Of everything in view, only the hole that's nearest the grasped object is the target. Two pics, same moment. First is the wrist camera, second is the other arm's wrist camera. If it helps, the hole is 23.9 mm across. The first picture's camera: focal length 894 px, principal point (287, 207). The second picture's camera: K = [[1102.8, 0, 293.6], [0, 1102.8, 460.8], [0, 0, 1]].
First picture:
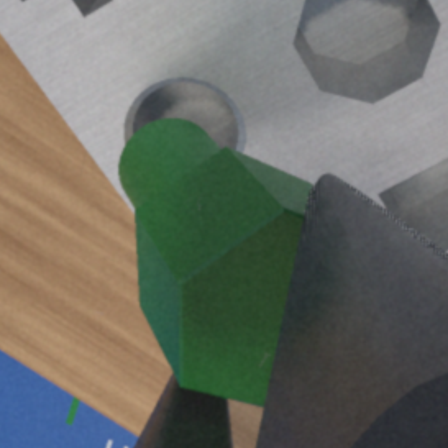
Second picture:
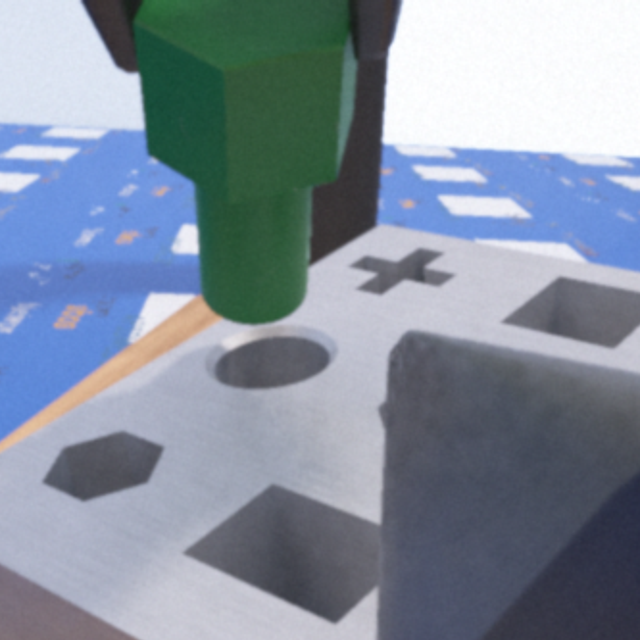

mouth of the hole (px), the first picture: (185, 135)
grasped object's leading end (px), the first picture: (168, 165)
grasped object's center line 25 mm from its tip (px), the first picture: (206, 216)
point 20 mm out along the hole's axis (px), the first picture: (177, 173)
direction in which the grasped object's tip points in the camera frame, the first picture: [-0.39, -0.42, 0.82]
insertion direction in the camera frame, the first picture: [-0.02, -0.45, 0.89]
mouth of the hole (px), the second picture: (270, 355)
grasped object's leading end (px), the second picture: (254, 286)
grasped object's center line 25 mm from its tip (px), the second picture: (252, 185)
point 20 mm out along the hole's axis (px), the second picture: (258, 264)
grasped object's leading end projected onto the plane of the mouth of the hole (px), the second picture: (263, 351)
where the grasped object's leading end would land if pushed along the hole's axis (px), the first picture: (174, 139)
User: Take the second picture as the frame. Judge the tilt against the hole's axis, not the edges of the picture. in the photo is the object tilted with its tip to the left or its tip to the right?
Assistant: left
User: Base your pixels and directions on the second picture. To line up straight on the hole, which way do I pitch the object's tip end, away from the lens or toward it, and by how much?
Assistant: Toward the lens, 21.0°
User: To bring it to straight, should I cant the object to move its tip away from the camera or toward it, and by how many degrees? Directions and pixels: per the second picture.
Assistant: Tip toward the camera, 21.0°
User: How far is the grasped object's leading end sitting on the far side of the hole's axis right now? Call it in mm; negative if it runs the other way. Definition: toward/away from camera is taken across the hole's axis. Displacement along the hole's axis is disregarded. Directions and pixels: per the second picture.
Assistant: 2.1
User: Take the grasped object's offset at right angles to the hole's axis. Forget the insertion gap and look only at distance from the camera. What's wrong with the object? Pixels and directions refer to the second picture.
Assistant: Too far from the camera.
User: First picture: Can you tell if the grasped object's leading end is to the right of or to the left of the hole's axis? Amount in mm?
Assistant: 2.2 mm left
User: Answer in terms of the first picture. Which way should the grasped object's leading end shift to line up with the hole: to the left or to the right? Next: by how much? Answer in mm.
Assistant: 2.2 mm right
